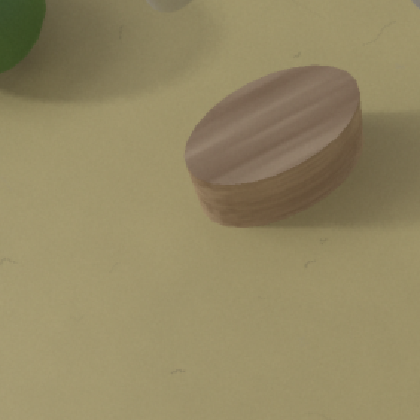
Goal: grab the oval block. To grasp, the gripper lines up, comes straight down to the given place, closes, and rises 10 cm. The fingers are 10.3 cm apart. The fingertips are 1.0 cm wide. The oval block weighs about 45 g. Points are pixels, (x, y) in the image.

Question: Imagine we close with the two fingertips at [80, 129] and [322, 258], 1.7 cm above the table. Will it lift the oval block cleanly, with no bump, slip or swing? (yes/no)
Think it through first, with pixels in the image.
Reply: Way in: clear.
The fingers overlap it by 2.2 cm from their tips.
They meet a corner or a slope.
That's too steep for friction to hold.
Answer: no
